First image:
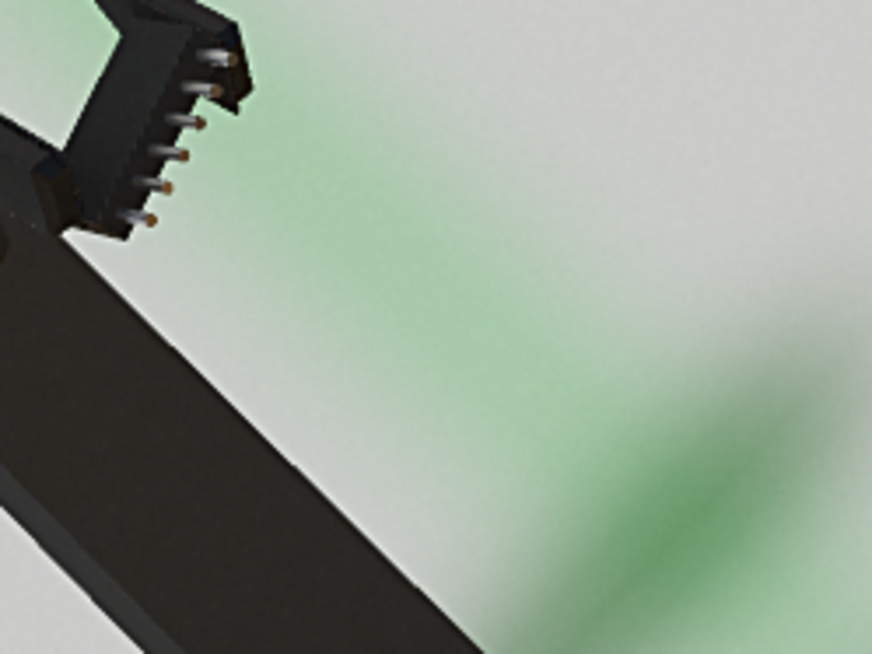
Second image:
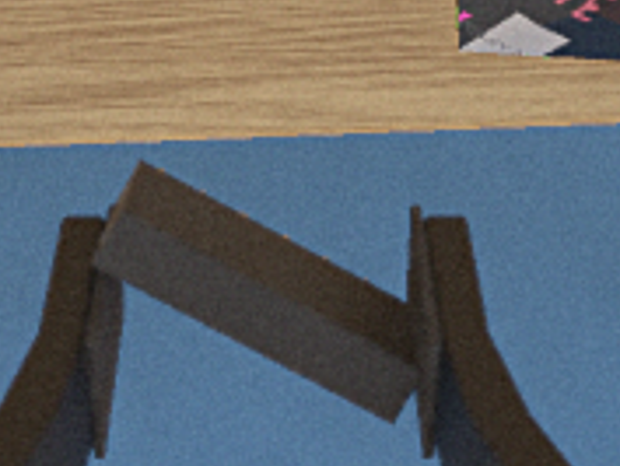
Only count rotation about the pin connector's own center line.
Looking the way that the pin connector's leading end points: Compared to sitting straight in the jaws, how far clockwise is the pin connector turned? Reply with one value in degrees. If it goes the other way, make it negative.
29
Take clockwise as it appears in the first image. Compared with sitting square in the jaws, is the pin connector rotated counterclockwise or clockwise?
counterclockwise
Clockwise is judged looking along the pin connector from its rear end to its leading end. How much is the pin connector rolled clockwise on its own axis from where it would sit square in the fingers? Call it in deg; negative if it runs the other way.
29
